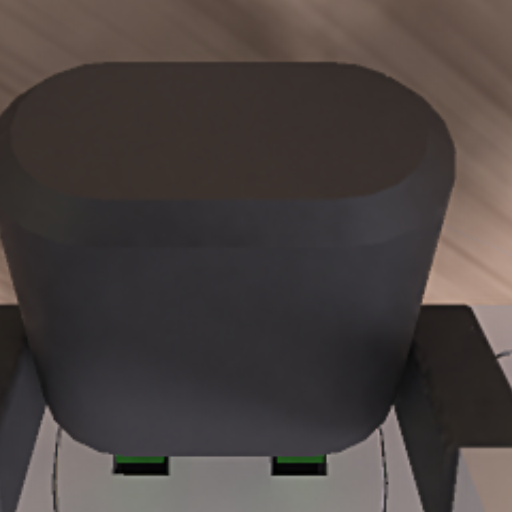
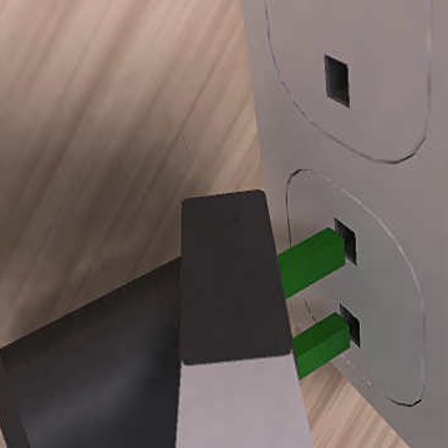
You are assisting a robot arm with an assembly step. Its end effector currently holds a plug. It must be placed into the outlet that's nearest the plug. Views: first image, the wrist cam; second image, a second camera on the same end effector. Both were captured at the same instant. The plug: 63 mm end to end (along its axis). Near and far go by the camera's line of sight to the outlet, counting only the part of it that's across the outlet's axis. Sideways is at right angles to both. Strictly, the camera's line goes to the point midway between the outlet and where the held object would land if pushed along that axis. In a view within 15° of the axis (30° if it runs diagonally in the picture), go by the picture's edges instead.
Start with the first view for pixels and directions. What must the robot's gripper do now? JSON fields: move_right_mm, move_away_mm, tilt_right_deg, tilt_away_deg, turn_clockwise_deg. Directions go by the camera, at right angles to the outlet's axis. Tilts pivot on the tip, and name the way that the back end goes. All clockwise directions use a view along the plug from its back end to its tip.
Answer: {"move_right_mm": 0.0, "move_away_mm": -0.1, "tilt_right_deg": 0, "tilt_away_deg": 0, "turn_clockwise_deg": 0}
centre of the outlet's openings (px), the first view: (220, 457)
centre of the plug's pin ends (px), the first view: (219, 451)
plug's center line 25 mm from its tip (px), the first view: (219, 354)
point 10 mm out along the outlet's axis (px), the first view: (220, 422)
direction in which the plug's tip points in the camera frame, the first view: [0.00, 0.58, 0.81]
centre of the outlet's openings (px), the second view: (347, 285)
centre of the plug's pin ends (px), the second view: (341, 288)
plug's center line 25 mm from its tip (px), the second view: (232, 354)
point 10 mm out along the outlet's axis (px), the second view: (306, 310)
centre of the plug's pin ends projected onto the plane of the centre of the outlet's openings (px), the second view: (347, 285)
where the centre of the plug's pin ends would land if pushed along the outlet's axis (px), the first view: (219, 456)
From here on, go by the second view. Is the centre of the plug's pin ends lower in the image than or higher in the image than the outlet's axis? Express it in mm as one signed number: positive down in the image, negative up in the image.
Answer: -0.1
